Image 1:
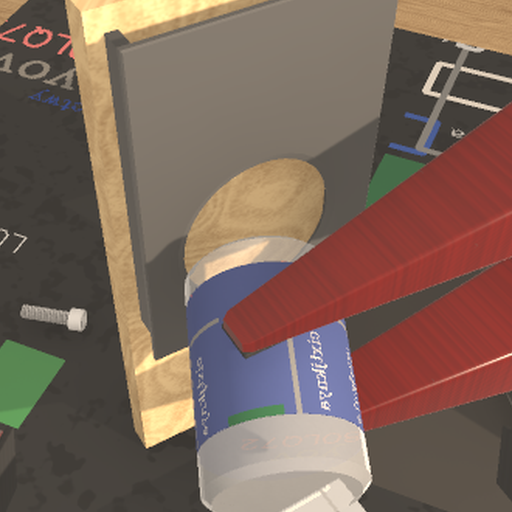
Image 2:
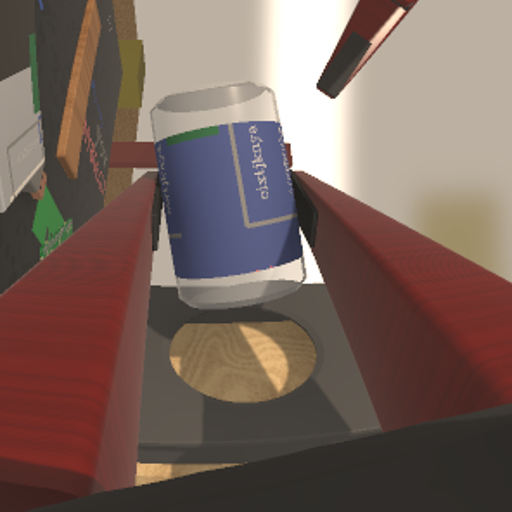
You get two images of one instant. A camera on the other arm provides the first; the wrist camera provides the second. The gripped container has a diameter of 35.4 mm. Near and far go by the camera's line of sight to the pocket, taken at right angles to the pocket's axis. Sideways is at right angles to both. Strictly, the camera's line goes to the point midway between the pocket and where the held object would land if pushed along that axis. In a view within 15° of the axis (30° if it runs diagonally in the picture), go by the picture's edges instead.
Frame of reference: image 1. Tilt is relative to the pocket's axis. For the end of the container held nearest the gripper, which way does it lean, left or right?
left
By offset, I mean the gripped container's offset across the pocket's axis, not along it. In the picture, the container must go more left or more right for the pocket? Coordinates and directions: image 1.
More right
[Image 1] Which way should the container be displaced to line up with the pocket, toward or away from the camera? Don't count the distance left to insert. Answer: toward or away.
away
